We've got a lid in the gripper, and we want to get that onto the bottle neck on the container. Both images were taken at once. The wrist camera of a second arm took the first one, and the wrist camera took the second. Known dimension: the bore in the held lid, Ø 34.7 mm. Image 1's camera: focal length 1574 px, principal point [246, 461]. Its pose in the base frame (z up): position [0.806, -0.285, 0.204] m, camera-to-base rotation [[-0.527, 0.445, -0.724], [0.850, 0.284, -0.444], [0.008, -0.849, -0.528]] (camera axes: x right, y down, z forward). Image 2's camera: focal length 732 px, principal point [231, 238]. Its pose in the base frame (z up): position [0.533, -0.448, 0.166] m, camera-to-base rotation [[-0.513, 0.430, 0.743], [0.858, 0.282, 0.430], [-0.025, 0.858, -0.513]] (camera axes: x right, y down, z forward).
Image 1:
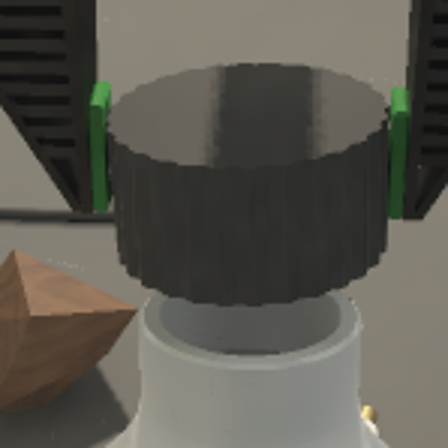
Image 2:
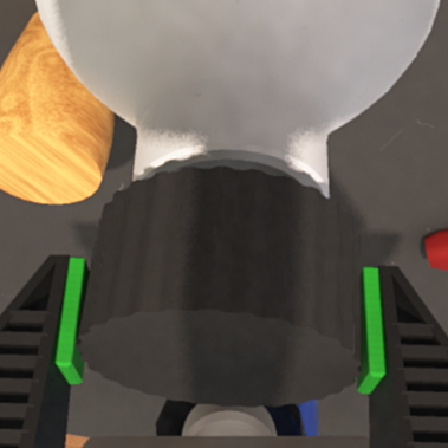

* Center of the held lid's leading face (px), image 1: [252, 243]
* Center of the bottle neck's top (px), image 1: [250, 313]
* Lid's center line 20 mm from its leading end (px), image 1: [246, 116]
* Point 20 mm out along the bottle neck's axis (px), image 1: [251, 188]
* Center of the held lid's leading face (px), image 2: [229, 240]
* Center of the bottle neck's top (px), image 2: [229, 208]
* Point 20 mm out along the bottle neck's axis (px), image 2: [226, 315]
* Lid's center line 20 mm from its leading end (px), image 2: [218, 360]
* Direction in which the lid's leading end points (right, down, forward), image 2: [0.07, -0.87, 0.48]
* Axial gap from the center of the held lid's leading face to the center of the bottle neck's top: 9.2 mm
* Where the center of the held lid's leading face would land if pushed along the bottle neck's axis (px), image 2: [230, 191]
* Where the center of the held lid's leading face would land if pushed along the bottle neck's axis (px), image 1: [251, 298]
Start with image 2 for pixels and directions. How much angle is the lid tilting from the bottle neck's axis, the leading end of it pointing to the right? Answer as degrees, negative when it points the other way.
3
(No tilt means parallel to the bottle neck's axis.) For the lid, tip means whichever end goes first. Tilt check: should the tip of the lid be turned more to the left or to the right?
left
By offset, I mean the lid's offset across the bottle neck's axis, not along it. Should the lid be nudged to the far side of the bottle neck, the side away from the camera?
Yes
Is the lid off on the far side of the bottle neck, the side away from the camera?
No
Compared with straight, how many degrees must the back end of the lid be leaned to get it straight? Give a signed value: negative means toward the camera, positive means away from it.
-2°
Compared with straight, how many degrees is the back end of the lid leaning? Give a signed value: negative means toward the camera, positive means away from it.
+2°
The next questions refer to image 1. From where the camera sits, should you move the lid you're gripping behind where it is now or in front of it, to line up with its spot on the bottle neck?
In front
